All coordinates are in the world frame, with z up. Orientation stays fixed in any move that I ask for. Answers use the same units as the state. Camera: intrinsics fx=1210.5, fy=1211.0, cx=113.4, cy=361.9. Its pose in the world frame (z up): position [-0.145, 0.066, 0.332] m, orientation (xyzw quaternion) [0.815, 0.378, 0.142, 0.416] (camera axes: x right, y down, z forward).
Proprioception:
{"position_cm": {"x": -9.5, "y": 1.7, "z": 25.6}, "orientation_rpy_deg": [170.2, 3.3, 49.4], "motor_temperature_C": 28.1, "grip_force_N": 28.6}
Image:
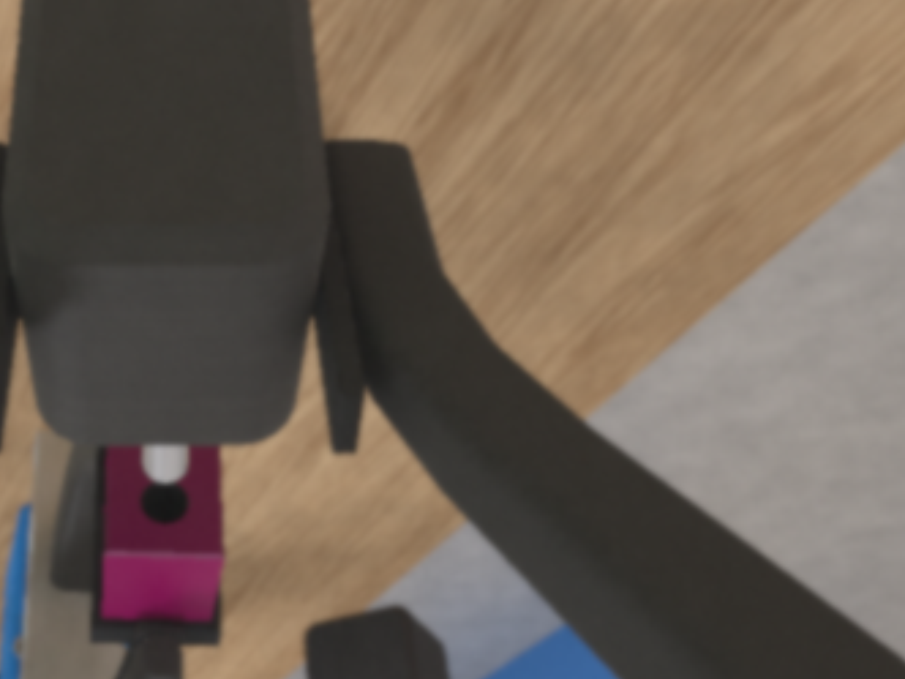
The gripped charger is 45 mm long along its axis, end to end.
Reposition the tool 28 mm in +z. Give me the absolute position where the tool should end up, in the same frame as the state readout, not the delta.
{"x": -9.5, "y": 1.7, "z": 28.4}
